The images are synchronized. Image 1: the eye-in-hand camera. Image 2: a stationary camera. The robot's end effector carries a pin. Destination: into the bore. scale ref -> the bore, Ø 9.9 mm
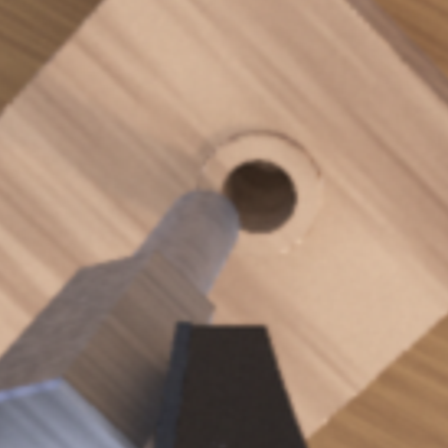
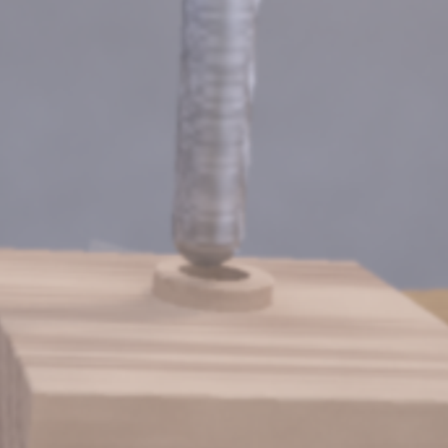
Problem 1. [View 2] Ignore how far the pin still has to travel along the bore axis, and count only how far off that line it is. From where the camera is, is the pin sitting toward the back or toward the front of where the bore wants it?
front
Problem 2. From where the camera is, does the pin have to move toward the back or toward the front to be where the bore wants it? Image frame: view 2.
back
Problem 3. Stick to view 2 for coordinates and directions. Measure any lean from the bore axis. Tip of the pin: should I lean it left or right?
Left.
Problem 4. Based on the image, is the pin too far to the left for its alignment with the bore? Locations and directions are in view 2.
Yes
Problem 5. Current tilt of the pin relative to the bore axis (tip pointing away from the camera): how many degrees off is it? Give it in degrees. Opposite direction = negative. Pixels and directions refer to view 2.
2
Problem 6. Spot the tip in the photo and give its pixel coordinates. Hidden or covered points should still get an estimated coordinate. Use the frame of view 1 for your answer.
(208, 217)
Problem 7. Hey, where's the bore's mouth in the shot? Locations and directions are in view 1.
(258, 197)
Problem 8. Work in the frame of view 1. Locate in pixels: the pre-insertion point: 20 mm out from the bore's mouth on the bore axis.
(249, 238)
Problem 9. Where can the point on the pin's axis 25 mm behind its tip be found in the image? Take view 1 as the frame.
(174, 269)
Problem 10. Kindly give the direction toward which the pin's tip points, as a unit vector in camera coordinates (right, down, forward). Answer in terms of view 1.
[0.11, -0.34, 0.93]
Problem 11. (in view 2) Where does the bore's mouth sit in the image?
(214, 272)
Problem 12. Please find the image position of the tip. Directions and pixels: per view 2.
(205, 265)
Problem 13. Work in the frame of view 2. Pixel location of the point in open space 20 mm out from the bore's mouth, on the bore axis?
(230, 124)
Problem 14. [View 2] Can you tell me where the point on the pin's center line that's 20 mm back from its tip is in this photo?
(214, 112)
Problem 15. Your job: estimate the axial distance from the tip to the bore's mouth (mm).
2.2 mm
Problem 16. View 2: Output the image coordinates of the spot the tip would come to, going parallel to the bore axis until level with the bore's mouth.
(203, 282)
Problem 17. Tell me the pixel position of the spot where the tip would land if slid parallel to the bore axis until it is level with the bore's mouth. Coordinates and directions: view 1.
(209, 213)
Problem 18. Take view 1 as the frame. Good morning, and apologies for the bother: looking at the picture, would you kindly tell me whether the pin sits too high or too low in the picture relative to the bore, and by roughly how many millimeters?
Too low, by 2.2 mm
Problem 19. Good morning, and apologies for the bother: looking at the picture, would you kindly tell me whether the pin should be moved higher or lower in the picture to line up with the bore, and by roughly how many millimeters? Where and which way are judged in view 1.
Higher, by 2.2 mm
